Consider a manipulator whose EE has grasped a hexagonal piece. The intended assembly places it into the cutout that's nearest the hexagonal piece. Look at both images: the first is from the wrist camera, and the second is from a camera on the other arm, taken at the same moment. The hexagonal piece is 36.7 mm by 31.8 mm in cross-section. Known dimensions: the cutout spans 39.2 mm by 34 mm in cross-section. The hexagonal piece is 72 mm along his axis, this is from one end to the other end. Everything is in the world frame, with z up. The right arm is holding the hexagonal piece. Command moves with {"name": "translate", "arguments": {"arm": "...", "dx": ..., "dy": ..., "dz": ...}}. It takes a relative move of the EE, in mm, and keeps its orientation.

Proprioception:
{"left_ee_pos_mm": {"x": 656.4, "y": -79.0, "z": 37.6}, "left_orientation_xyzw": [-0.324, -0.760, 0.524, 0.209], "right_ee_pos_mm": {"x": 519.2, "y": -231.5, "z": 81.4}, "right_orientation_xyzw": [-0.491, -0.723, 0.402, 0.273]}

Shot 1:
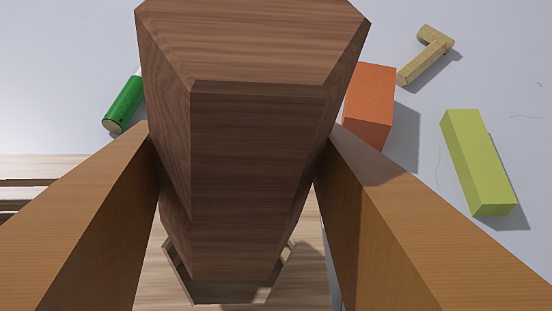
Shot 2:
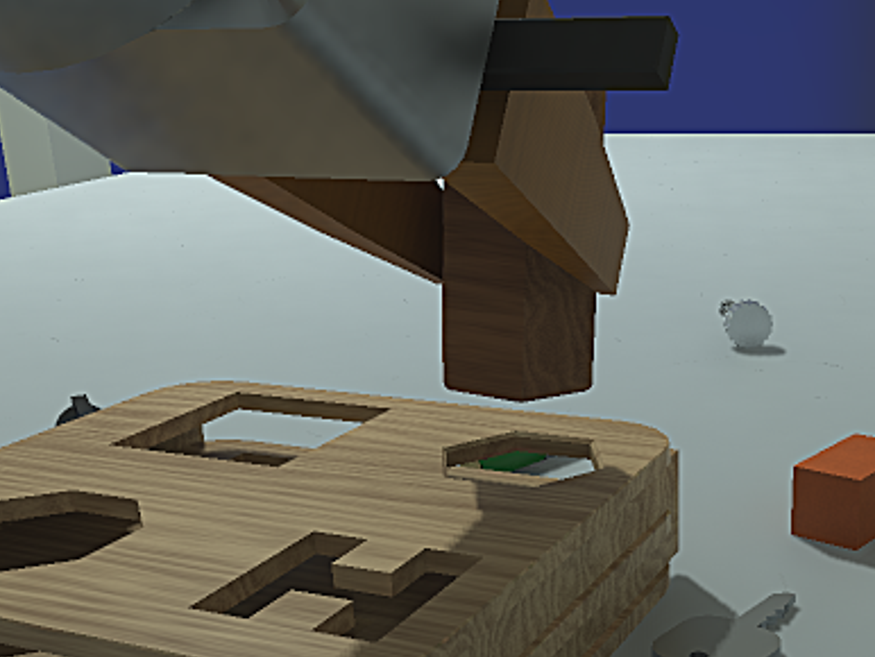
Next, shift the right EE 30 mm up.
{"name": "translate", "arguments": {"arm": "right", "dx": 0.0, "dy": 0.0, "dz": 30.0}}
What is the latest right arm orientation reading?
[-0.491, -0.723, 0.402, 0.273]
